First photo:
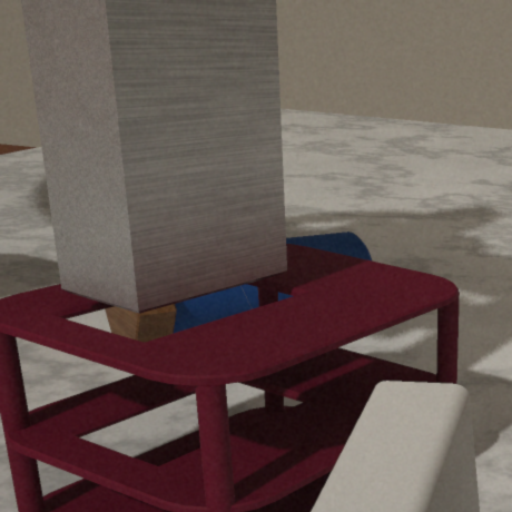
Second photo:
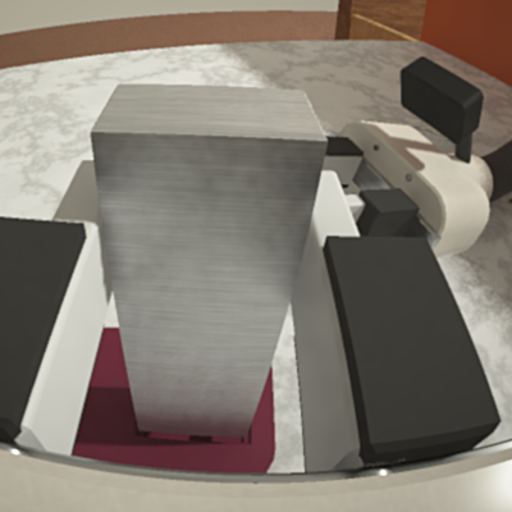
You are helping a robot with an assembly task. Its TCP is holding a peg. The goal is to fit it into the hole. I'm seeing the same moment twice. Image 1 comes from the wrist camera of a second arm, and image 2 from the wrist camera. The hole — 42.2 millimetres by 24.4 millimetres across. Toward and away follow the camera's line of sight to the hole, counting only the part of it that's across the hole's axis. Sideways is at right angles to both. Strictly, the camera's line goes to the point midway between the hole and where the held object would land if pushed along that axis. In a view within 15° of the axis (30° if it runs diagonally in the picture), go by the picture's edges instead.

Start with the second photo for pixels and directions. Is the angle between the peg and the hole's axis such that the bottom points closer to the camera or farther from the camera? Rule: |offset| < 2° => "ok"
ok

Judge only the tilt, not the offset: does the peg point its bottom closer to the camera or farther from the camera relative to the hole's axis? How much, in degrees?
Closer, 1°

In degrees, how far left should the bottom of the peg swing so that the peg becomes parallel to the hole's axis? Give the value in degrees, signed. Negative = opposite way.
0

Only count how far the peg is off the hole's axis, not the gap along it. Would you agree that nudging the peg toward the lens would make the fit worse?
Yes

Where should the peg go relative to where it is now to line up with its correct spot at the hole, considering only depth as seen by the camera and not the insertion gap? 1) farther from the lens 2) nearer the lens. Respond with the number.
1
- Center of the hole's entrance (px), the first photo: [187, 301]
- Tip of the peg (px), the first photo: [181, 282]
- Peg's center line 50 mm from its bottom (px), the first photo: [158, 19]
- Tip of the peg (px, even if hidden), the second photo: [194, 410]
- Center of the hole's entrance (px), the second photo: [194, 411]
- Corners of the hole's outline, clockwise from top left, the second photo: [144, 381], [249, 387], [249, 442], [135, 435]
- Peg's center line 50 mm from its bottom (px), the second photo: [199, 338]
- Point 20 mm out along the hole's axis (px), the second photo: [196, 389]
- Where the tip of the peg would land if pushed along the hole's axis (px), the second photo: [194, 414]
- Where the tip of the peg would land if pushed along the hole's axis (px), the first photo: [183, 300]

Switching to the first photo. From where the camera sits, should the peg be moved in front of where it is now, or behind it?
in front

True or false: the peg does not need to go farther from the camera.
True
